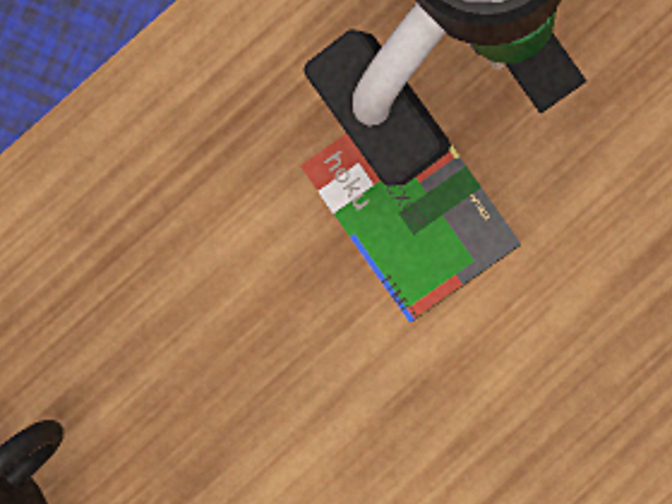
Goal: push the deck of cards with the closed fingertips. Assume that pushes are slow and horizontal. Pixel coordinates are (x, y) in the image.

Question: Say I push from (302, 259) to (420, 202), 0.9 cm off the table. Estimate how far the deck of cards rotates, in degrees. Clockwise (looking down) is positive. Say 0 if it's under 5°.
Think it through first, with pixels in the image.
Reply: In the image, it goes mostly right.
The center of mass is at (411, 205).
The push's line passes through the center of mass.
Pushing right, through the center of mass, slides it with almost no turn.
Answer: 0
